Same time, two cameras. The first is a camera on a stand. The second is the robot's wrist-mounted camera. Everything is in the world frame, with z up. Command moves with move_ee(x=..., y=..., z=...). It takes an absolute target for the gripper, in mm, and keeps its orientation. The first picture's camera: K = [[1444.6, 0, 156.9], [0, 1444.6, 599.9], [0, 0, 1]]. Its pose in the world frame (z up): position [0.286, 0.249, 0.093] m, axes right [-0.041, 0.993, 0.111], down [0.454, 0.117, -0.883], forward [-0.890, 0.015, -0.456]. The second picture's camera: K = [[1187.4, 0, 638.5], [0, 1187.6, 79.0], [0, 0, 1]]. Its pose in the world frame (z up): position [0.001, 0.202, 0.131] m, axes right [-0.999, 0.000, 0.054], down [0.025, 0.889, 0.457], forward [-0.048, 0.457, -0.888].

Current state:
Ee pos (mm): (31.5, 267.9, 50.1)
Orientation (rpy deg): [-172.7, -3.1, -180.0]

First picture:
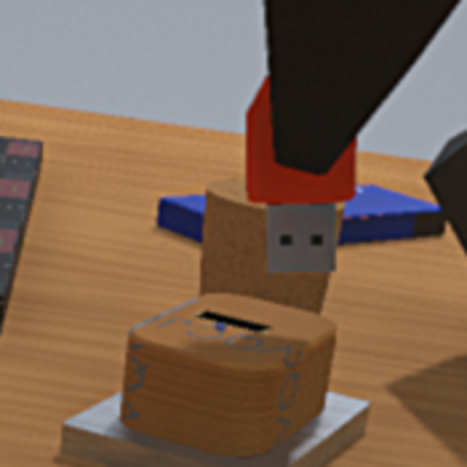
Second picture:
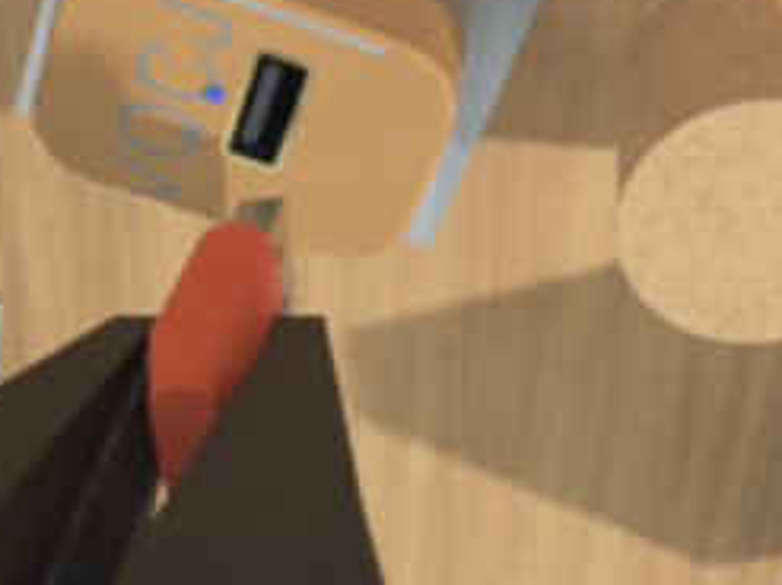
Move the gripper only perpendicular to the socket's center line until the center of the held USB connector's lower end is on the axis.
move_ee(x=32.4, y=257.4, z=50.1)
